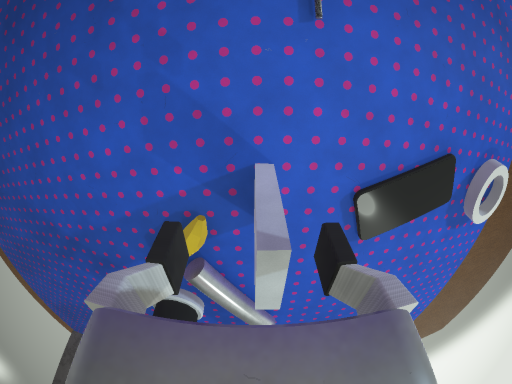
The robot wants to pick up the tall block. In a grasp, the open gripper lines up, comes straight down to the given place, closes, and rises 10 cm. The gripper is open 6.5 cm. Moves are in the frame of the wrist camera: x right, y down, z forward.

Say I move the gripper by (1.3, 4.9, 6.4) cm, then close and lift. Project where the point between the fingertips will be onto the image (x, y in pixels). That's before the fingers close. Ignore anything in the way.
(269, 282)

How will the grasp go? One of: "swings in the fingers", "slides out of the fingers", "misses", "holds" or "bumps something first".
holds

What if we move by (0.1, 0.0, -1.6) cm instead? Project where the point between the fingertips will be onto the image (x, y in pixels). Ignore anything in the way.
(253, 251)

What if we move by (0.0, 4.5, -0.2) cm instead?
(251, 322)

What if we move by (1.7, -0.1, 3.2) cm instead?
(279, 228)

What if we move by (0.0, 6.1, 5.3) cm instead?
(253, 300)
